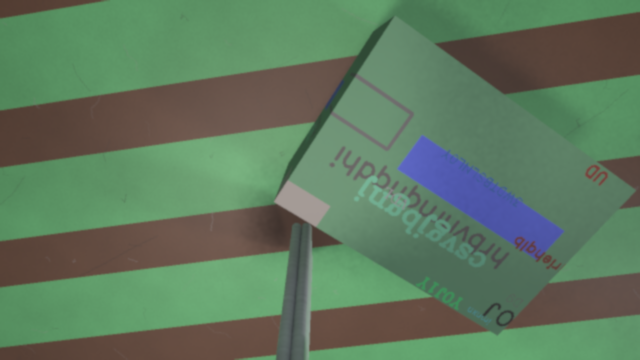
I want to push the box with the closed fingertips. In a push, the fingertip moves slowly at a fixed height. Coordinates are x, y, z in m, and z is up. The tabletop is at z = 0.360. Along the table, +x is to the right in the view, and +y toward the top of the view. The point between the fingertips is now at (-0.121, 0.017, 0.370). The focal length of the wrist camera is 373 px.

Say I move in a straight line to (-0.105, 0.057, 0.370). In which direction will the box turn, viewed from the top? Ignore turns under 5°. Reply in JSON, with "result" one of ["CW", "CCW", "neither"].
{"result": "CW"}

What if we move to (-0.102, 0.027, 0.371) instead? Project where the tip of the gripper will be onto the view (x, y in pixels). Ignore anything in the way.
(347, 222)

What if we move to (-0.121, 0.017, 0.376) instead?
(301, 251)

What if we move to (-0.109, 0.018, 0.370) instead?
(331, 241)

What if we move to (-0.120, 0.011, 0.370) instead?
(304, 255)
